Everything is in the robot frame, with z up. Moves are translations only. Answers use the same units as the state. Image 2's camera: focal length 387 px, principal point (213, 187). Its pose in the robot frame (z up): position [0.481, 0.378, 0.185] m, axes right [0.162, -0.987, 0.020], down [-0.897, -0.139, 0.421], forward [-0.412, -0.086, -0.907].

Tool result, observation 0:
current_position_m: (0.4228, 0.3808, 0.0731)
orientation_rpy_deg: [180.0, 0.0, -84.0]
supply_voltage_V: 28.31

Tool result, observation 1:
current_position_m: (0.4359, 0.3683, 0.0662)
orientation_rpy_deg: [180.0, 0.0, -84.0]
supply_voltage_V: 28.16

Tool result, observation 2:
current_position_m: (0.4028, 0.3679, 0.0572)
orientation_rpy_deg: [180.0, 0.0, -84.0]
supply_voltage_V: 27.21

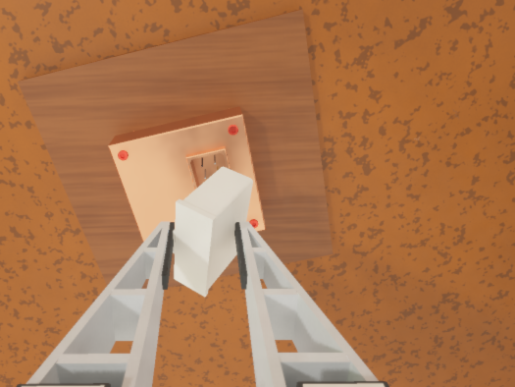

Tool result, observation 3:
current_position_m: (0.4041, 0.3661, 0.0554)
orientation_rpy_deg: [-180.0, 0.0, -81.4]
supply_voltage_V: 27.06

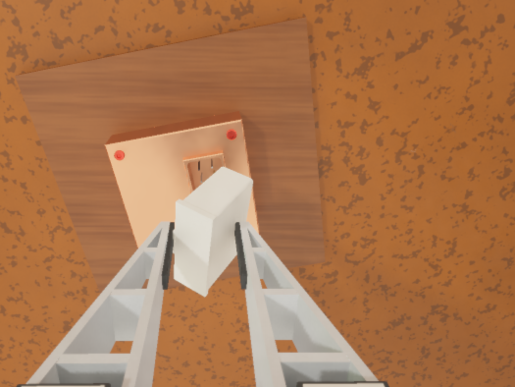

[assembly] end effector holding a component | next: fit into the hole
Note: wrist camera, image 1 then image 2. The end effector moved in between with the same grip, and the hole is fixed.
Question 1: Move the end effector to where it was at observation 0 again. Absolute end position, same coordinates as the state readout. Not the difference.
(0.4228, 0.3808, 0.0731)

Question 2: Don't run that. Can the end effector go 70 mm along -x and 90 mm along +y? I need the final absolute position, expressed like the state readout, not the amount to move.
(0.3341, 0.4561, 0.0554)
